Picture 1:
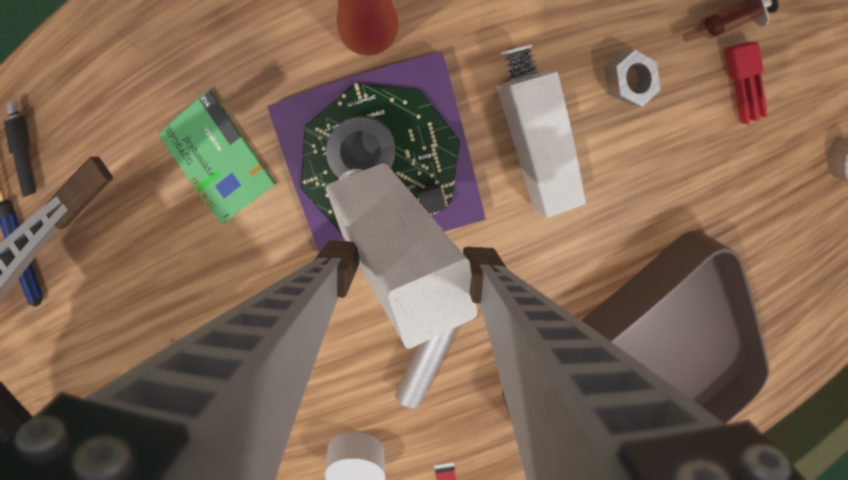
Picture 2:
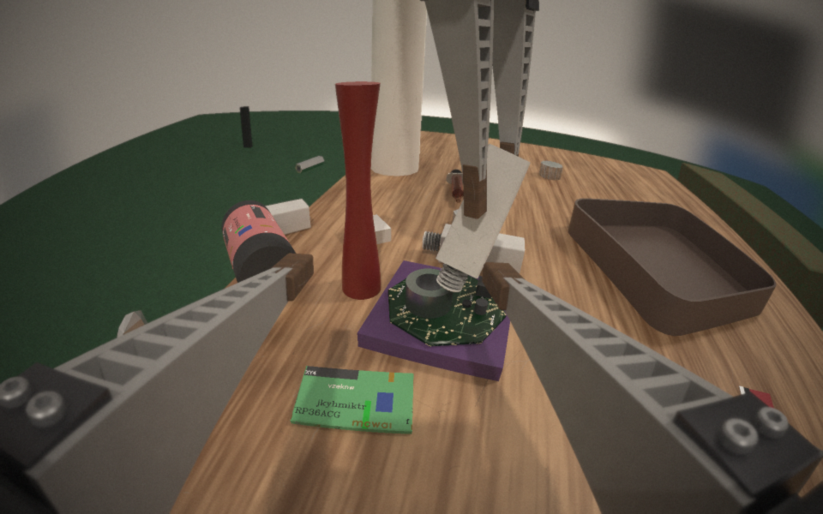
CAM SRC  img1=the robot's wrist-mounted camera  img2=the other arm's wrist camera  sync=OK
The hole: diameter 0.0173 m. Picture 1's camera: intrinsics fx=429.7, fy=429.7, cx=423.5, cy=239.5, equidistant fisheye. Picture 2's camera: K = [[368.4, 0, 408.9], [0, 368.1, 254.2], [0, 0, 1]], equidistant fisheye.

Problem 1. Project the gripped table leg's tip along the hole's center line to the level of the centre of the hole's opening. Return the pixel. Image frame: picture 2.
[447, 292]
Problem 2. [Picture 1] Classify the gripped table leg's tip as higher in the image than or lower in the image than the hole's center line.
lower
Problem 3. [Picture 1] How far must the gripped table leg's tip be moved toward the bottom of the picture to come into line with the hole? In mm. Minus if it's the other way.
-13
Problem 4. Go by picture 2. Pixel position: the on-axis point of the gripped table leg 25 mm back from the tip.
[467, 246]
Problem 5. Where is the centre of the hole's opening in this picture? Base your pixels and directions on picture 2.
[430, 281]
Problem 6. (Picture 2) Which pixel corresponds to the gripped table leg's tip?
[448, 285]
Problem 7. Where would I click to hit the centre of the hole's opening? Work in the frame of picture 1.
[360, 151]
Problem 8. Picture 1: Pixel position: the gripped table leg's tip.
[354, 186]
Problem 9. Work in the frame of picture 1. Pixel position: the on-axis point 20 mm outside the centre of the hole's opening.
[358, 159]
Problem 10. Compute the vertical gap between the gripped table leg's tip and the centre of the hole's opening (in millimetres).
5 mm
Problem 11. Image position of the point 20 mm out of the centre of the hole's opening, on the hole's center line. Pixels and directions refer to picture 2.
[432, 252]
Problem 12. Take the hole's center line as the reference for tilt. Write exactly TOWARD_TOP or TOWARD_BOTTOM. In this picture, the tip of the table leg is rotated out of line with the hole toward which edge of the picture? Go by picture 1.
TOWARD_TOP
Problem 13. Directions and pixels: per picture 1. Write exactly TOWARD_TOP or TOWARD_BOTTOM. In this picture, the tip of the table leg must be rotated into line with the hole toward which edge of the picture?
TOWARD_BOTTOM
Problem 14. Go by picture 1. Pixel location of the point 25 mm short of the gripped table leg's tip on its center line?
[372, 212]
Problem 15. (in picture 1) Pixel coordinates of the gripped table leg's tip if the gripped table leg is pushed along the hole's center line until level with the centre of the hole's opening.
[354, 183]
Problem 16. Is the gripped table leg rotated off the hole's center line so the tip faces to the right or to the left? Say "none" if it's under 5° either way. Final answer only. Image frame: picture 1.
left
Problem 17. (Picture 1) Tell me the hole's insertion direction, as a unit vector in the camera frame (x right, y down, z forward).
[-0.10, -0.34, 0.93]
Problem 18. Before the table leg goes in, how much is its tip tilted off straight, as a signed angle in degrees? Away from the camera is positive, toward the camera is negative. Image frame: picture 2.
-12°
